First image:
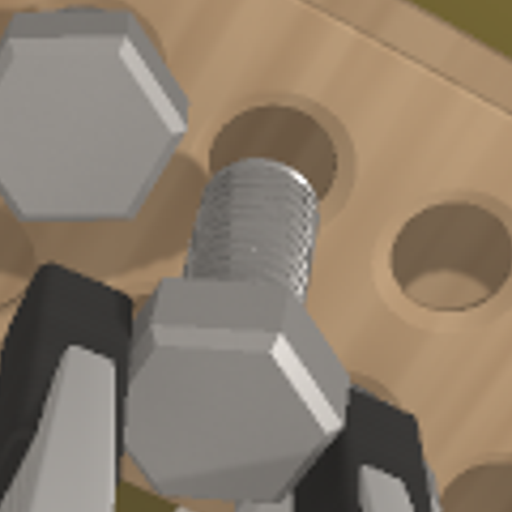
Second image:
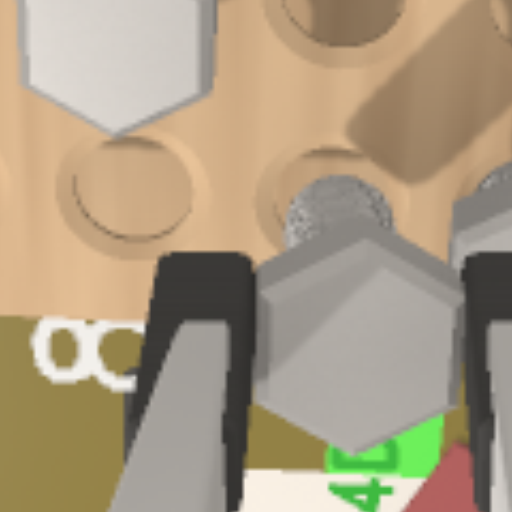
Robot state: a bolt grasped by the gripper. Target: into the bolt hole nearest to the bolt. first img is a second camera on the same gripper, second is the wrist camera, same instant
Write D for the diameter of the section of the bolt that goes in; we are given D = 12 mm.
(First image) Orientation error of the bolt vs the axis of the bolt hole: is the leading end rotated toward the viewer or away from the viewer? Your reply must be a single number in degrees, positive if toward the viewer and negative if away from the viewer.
6
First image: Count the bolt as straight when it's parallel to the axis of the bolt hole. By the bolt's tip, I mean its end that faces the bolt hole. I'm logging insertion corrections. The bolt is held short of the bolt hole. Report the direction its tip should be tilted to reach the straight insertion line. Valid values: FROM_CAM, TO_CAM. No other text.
FROM_CAM
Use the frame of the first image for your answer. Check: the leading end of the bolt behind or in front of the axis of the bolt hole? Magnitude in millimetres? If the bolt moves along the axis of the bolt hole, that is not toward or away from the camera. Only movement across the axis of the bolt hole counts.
Behind, 0.8 mm
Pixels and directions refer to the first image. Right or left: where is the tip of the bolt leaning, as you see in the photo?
right
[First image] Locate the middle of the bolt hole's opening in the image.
(272, 168)
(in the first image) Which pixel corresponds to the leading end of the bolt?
(261, 206)
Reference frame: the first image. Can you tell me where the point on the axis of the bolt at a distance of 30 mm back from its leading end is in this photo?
(222, 392)
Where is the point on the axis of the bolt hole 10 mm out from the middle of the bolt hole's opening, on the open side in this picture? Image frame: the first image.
(275, 211)
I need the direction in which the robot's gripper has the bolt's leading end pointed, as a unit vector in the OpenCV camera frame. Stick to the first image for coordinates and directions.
[0.13, -0.63, 0.77]
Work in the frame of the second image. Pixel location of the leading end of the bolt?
(338, 225)
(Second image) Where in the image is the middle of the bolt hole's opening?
(331, 204)
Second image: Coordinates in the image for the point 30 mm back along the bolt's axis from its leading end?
(357, 335)
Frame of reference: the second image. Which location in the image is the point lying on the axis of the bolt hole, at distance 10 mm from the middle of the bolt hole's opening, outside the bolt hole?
(330, 249)
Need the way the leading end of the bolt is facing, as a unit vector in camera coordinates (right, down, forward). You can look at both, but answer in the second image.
[-0.07, -0.40, 0.92]
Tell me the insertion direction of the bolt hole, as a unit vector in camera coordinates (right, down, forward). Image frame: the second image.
[0.00, -0.54, 0.84]
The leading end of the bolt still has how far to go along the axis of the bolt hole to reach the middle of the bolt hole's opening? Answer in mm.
7.1 mm
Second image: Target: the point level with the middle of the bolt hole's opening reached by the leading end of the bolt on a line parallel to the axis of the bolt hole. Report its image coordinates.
(339, 193)
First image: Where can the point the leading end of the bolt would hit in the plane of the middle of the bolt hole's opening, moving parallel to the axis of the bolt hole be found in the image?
(259, 175)
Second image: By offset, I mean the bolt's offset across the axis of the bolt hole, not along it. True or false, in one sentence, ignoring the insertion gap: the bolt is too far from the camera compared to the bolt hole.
False, it is not too far from the camera.
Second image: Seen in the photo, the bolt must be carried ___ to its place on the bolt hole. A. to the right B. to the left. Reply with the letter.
B
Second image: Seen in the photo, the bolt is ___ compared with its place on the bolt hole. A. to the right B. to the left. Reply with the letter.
A
